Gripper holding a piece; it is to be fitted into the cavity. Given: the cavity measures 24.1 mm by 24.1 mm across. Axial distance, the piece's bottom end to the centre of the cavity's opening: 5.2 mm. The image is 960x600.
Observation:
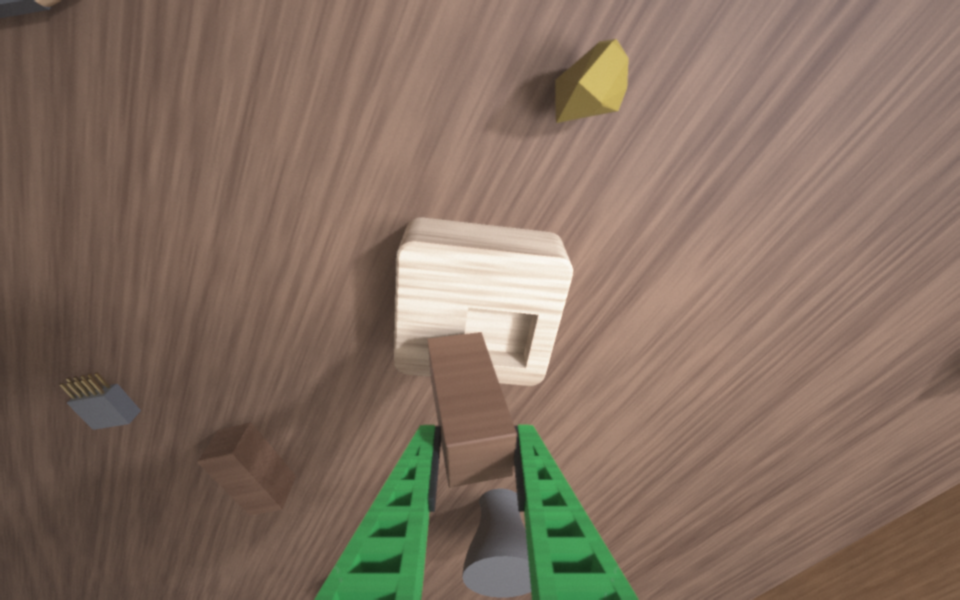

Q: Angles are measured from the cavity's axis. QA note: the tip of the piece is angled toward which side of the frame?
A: Left
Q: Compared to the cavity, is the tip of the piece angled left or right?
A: Left.
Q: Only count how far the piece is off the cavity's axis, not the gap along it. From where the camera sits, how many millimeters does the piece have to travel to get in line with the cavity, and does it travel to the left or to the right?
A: 15.0 mm, to the right
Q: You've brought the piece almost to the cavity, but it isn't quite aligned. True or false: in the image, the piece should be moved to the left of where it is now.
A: False
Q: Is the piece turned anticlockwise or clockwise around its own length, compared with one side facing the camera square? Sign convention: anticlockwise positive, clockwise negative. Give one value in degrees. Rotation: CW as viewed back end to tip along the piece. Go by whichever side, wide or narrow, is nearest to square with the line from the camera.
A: -9
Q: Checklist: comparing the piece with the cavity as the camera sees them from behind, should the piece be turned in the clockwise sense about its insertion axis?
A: Yes
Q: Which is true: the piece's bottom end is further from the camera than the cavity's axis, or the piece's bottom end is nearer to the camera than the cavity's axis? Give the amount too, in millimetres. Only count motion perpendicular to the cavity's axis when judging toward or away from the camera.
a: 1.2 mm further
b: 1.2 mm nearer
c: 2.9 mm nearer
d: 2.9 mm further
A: d
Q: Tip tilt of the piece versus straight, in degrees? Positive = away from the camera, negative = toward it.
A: -2°
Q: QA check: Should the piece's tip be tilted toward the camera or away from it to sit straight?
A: The tip should be tilted 2° away from the camera.
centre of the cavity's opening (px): [498, 339]
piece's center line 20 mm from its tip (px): [465, 397]
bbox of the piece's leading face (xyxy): [428, 332, 480, 376]
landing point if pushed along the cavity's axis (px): [456, 345]
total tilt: 12 degrees
